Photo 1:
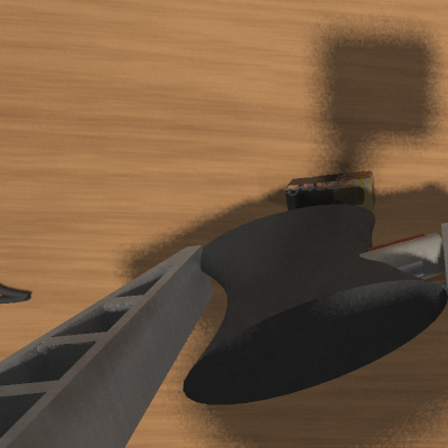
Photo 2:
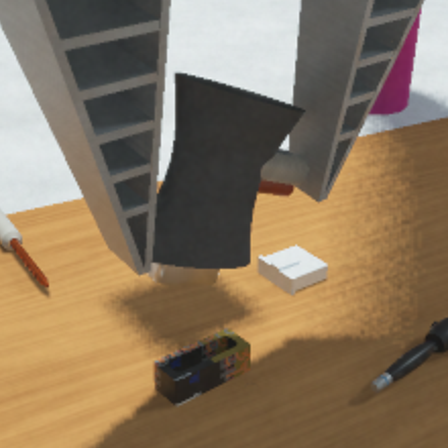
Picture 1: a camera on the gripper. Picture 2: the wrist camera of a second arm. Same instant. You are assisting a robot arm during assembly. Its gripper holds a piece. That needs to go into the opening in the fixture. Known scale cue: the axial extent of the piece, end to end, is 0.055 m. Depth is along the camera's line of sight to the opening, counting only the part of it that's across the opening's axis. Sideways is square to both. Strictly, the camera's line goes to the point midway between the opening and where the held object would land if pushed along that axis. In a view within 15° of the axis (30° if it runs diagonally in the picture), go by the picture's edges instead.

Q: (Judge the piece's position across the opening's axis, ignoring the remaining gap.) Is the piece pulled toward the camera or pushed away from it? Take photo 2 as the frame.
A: pulled
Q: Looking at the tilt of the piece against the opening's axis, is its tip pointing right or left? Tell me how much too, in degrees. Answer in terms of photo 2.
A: 18.6° left
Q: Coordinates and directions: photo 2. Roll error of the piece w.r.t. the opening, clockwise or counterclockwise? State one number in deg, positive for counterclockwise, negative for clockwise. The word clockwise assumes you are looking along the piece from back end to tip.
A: 0.0
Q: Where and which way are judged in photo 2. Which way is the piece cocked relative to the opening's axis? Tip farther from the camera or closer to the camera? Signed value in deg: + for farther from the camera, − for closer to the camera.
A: -11.8
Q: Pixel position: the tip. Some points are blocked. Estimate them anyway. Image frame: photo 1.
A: (289, 229)
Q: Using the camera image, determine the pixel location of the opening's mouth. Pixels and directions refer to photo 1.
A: (329, 198)
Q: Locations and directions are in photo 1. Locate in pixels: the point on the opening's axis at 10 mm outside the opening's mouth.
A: (324, 208)
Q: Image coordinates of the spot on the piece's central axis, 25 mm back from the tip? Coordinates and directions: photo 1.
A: (303, 266)
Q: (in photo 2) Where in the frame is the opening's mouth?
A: (203, 353)
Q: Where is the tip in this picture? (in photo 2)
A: (181, 279)
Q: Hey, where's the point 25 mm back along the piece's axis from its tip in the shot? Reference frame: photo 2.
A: (208, 199)
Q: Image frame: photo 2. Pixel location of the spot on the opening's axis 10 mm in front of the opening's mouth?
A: (202, 327)
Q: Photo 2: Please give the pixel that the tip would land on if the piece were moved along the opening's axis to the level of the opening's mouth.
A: (183, 359)
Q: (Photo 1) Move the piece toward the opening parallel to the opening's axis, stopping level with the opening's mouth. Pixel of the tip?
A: (310, 197)
